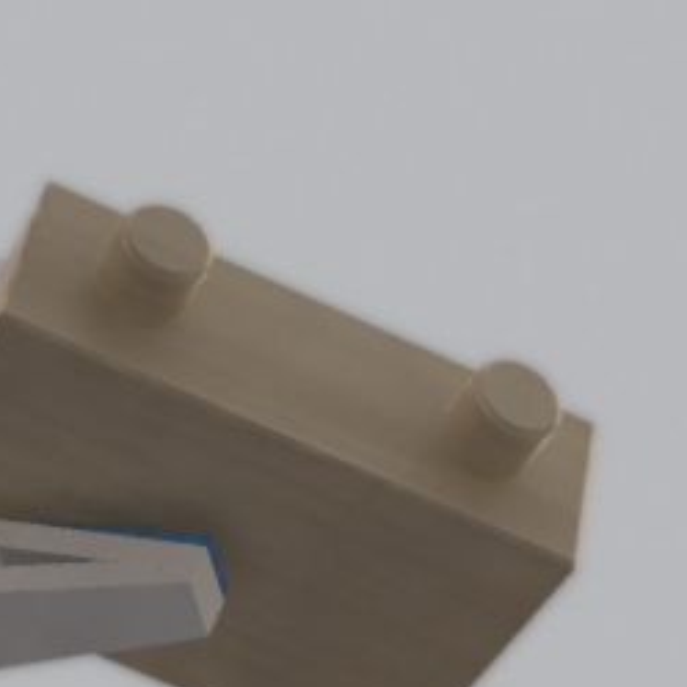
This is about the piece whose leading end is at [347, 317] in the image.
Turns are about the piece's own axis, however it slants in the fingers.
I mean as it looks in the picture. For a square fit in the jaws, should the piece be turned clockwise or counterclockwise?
clockwise

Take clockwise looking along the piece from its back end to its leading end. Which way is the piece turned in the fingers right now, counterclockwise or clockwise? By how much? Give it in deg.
8° clockwise

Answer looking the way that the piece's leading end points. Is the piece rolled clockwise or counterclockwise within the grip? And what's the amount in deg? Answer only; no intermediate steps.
8° clockwise
